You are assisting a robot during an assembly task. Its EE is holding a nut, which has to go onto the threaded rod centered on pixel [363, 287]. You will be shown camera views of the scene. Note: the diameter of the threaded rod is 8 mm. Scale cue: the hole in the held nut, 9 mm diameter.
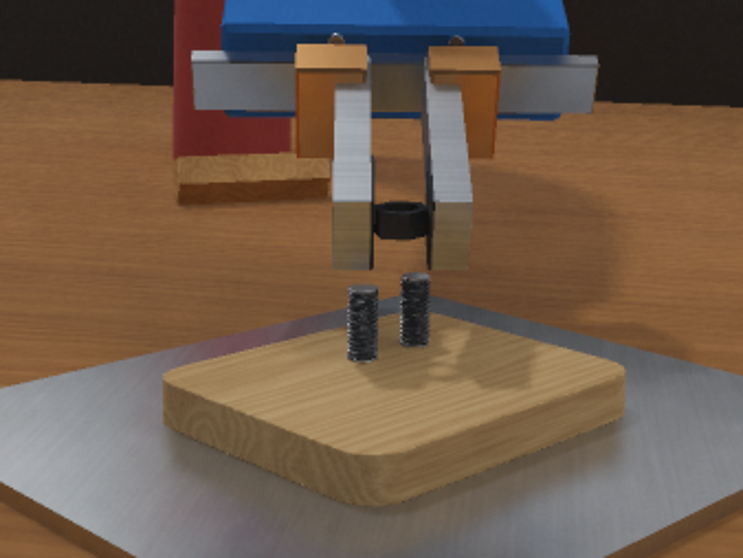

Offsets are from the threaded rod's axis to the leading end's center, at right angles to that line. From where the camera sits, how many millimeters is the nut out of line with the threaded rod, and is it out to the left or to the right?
9 mm, to the right
